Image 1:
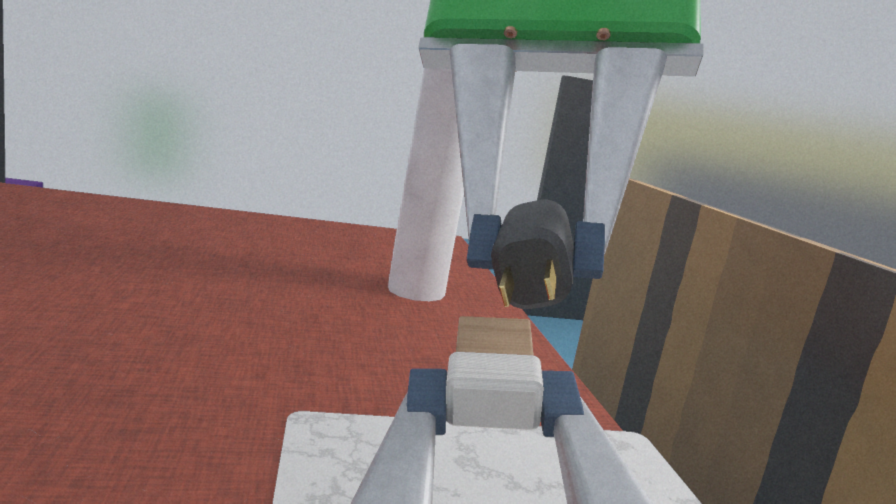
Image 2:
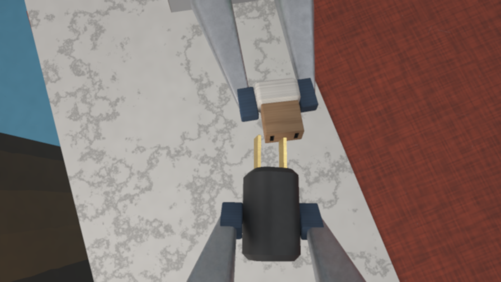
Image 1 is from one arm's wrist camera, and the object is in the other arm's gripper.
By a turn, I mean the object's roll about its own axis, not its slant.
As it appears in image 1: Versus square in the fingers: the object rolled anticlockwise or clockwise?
anticlockwise

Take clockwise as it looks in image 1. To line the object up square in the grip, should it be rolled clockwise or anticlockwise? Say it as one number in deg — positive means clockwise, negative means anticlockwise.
16

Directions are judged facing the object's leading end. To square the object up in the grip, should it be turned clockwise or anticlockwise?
clockwise

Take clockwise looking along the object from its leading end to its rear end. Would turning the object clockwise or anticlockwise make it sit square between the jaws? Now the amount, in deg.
16 deg clockwise
